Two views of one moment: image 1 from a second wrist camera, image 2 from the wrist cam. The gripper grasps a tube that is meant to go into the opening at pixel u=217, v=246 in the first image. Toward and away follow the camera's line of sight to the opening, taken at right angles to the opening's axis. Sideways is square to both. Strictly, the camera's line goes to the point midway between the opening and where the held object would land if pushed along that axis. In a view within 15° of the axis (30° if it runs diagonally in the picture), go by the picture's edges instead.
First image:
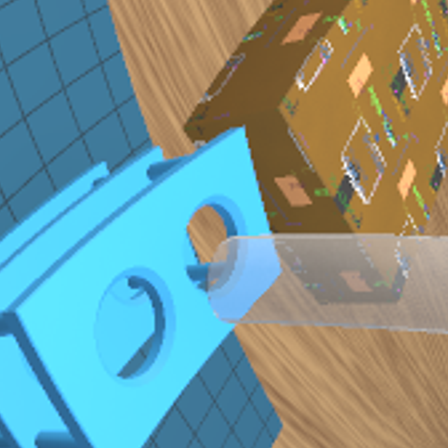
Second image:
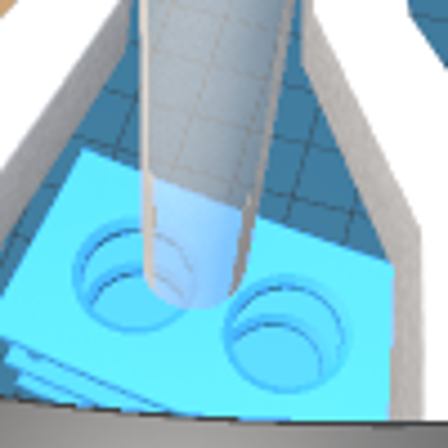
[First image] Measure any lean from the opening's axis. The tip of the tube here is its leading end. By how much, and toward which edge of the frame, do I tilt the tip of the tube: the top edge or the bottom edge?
3° toward the bottom edge
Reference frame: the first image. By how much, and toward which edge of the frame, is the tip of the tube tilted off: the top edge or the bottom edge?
3° toward the top edge
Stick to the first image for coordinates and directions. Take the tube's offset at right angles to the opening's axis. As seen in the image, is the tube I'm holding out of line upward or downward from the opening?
downward
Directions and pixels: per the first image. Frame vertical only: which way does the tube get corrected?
Toward the top
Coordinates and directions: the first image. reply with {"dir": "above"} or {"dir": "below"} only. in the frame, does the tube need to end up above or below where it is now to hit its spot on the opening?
{"dir": "above"}
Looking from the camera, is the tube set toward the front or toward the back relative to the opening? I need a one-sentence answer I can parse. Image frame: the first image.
It is set toward the front.
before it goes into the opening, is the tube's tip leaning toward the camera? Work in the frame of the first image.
yes
